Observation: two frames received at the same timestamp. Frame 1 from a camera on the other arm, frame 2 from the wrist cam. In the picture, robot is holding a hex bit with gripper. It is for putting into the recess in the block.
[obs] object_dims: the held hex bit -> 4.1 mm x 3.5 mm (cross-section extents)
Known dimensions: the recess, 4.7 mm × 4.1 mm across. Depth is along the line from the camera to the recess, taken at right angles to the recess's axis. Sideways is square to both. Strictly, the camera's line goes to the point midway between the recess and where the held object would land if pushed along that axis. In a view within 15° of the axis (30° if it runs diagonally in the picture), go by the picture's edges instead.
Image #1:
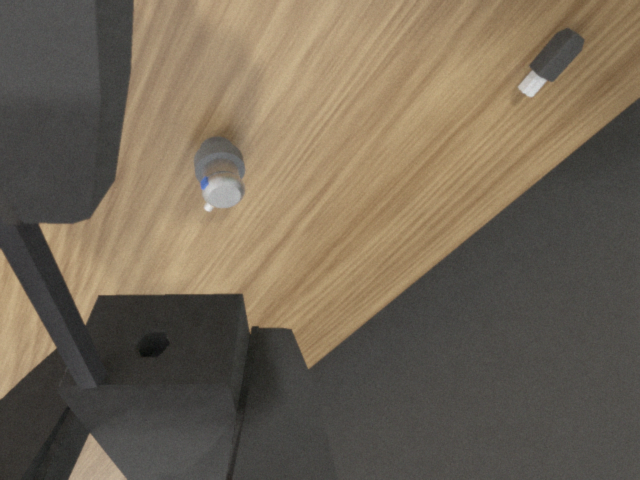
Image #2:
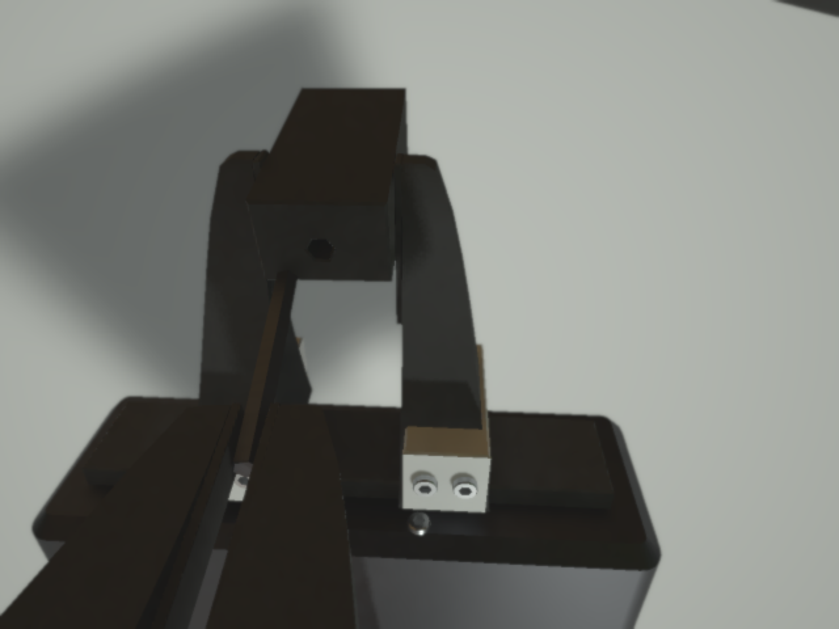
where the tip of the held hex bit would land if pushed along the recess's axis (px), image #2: (287,275)
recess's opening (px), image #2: (320,250)
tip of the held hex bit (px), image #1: (91,377)
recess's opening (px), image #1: (152,342)
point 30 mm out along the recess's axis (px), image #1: (74,164)
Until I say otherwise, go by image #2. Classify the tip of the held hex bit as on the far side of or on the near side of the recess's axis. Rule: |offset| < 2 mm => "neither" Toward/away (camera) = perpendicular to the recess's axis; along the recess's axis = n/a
far side
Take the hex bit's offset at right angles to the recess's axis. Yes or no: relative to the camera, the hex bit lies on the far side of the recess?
Yes
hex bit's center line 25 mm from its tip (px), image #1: (20,239)
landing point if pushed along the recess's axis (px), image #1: (92,379)
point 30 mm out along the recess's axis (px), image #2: (281,387)
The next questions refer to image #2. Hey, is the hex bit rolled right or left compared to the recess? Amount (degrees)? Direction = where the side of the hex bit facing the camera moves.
left, 11°
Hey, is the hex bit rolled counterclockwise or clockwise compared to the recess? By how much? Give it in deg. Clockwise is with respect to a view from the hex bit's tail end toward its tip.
counterclockwise, 11°
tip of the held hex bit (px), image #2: (287,277)
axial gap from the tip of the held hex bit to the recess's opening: 0.6 mm
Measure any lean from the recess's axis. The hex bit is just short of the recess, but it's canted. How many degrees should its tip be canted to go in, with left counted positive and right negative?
-4°
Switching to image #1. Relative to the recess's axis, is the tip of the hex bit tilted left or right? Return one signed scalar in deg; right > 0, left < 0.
-4
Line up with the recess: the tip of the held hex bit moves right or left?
right
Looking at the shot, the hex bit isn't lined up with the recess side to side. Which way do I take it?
Right
